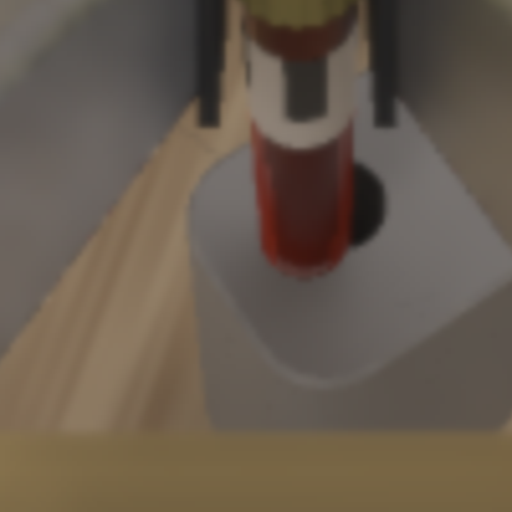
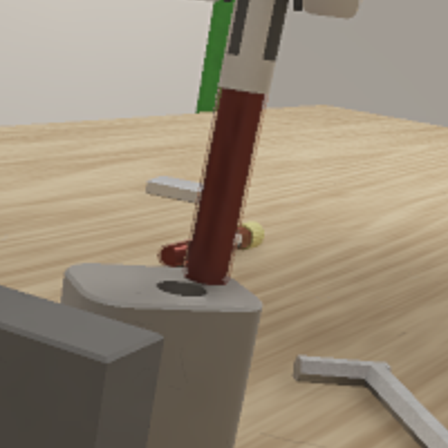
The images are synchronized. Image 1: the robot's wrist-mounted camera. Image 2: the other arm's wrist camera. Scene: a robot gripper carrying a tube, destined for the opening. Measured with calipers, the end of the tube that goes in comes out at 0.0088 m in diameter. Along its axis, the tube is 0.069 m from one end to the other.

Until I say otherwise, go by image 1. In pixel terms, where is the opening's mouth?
(338, 203)
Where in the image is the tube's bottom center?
(305, 235)
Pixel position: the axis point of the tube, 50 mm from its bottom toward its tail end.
(299, 13)
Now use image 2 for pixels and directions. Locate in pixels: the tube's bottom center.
(205, 280)
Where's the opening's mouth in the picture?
(181, 288)
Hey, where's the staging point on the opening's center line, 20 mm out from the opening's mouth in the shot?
(200, 179)
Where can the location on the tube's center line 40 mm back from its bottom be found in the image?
(250, 54)
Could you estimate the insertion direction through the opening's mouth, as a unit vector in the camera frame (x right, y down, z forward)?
[-0.11, 0.91, 0.40]
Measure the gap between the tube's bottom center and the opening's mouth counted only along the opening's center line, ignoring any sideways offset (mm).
1.4 mm
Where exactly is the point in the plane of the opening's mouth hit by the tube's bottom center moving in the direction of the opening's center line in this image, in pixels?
(203, 287)
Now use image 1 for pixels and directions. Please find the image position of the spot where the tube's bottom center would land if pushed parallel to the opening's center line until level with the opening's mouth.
(305, 241)
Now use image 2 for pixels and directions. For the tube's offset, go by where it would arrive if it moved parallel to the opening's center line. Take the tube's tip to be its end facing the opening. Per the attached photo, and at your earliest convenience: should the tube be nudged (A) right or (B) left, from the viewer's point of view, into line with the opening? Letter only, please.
B
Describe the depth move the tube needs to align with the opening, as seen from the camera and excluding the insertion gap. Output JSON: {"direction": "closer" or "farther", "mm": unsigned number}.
{"direction": "closer", "mm": 3.2}
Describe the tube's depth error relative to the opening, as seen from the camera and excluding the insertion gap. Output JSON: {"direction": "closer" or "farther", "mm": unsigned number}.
{"direction": "farther", "mm": 3.2}
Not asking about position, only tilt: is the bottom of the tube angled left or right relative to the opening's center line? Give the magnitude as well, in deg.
Left, 1 degree
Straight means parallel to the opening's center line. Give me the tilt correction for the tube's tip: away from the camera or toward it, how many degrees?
Away from the camera, 3°
